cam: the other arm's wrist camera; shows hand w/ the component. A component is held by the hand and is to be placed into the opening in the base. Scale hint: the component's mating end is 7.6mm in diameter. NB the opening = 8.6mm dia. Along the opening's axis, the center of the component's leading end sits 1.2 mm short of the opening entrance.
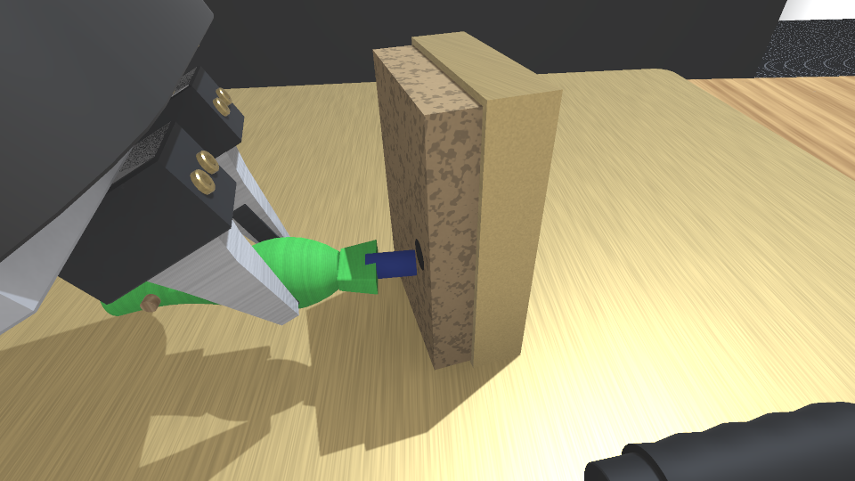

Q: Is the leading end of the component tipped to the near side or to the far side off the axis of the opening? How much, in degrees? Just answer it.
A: Near side, 9°
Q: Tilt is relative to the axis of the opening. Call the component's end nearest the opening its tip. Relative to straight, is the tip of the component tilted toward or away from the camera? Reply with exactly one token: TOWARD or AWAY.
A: TOWARD
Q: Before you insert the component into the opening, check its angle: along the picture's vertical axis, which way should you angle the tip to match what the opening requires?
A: Up
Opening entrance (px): (419, 254)
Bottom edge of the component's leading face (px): (417, 275)
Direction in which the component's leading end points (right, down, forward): [1.00, -0.08, 0.04]
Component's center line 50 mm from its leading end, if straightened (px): (235, 302)
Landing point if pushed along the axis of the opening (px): (419, 261)
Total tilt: 12°
